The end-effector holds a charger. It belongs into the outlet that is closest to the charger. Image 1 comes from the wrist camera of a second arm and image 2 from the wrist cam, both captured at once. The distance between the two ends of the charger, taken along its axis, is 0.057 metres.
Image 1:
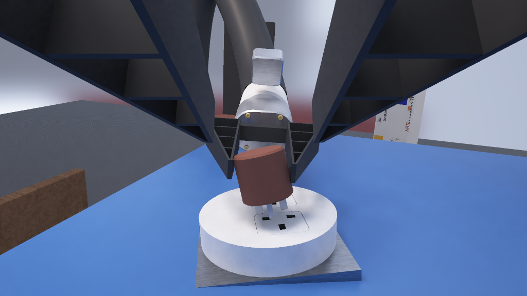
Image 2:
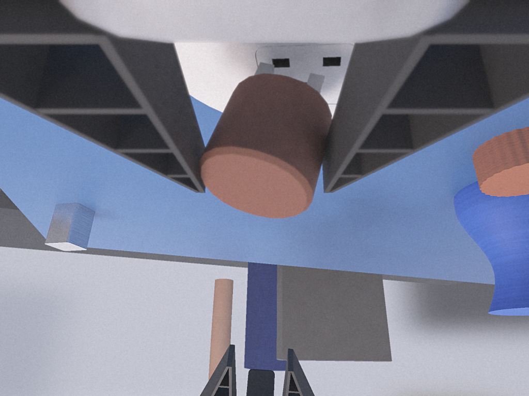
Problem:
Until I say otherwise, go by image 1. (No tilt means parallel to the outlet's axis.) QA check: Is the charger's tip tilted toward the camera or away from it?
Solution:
The tip is tilted 8.6° toward the camera.
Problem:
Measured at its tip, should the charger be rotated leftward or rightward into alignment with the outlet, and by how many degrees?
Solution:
Leftward, 10.9°
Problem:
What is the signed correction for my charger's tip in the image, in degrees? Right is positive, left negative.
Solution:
-10.9°
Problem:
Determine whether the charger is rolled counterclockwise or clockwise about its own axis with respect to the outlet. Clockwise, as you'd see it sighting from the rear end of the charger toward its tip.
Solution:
clockwise
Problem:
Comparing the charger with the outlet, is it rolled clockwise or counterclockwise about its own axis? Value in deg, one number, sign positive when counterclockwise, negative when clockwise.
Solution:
-8.0
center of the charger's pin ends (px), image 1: (272, 214)
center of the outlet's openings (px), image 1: (280, 222)
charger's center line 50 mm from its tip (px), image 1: (259, 158)
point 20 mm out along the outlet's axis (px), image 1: (280, 201)
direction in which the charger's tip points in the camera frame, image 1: [0.22, 0.97, 0.14]
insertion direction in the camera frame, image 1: [0.03, 0.96, 0.29]
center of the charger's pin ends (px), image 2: (290, 89)
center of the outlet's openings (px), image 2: (306, 77)
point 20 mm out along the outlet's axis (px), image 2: (304, 113)
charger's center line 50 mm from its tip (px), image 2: (258, 175)
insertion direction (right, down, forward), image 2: [0.10, -0.92, 0.39]
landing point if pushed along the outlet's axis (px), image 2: (291, 76)
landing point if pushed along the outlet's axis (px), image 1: (272, 222)
